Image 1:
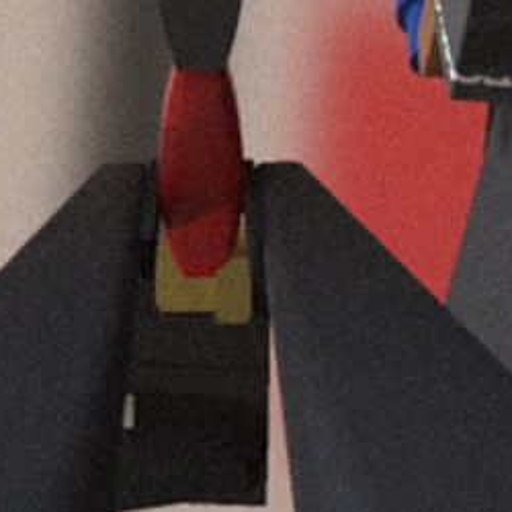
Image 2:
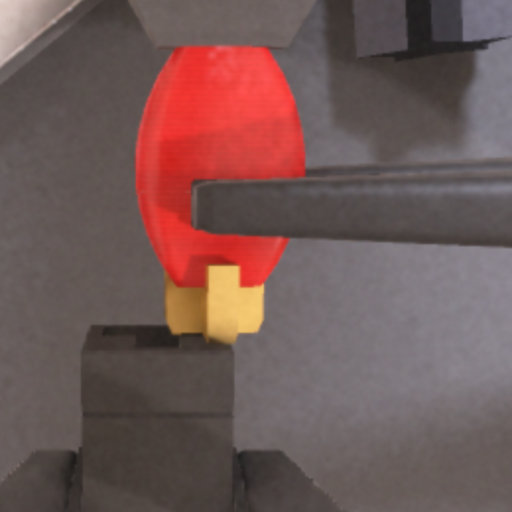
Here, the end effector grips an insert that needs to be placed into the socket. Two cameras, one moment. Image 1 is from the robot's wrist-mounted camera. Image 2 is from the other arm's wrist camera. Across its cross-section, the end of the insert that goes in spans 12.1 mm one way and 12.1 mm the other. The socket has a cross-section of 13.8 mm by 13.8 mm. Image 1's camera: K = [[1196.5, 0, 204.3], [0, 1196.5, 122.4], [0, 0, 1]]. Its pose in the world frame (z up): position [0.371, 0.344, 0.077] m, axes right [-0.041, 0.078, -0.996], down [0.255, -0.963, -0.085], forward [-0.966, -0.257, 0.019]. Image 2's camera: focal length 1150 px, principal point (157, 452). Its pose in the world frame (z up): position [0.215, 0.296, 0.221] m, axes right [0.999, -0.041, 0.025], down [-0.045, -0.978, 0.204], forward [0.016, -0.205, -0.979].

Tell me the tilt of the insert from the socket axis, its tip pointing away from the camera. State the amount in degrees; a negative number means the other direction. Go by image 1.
0
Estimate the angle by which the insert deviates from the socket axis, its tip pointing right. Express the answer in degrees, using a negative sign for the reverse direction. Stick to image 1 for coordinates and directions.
0
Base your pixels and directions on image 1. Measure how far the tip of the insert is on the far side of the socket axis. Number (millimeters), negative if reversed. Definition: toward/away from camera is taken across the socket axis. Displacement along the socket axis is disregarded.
-7.3
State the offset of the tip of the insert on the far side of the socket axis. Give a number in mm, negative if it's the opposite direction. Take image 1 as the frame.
-7.3
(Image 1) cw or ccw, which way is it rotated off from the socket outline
ccw
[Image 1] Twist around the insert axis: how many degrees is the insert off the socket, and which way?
4°, counterclockwise
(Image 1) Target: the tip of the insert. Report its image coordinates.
(202, 305)
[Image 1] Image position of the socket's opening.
(204, 283)
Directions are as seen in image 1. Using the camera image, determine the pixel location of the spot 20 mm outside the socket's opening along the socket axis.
(203, 144)
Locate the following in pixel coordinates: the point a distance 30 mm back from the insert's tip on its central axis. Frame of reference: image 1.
(201, 84)
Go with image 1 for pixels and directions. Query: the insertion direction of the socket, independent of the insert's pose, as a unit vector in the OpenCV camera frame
[0.01, 0.96, 0.29]
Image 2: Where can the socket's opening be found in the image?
(157, 336)
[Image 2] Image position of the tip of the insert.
(216, 335)
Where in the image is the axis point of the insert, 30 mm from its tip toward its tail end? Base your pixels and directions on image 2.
(220, 81)
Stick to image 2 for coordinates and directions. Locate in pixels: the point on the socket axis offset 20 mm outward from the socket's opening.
(157, 170)
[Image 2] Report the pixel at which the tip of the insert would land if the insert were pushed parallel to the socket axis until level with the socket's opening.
(216, 336)
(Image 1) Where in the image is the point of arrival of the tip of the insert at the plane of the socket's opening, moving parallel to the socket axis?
(202, 306)
